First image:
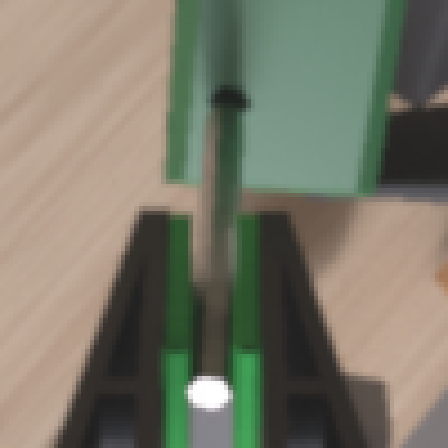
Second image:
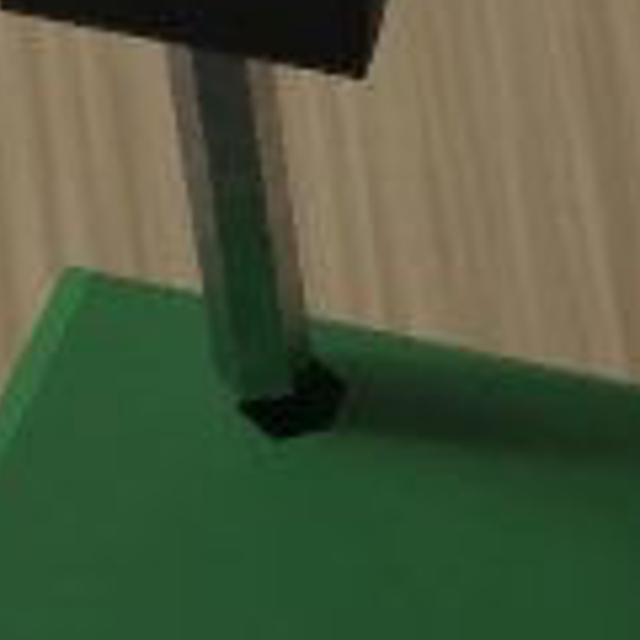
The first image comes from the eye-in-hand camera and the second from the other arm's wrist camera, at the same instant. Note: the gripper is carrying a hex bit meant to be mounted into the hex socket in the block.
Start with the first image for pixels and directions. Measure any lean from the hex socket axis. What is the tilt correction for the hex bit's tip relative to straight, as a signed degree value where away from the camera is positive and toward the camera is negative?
+4°
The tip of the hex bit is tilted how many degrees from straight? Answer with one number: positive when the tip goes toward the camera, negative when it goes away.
+4°
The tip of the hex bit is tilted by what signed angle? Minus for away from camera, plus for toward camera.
+4°
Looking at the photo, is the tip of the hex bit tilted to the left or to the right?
To the right.
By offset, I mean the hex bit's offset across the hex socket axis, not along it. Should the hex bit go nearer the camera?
Yes
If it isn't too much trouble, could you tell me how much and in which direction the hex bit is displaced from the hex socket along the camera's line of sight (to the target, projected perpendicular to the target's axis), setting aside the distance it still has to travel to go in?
1.2 mm away from the camera
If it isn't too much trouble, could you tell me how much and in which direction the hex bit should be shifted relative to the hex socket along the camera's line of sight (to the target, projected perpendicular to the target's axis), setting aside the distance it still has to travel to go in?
1.2 mm toward the camera
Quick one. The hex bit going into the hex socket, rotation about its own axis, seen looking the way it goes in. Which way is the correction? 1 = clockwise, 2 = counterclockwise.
2
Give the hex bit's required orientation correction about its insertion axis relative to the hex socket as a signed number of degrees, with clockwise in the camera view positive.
-6°
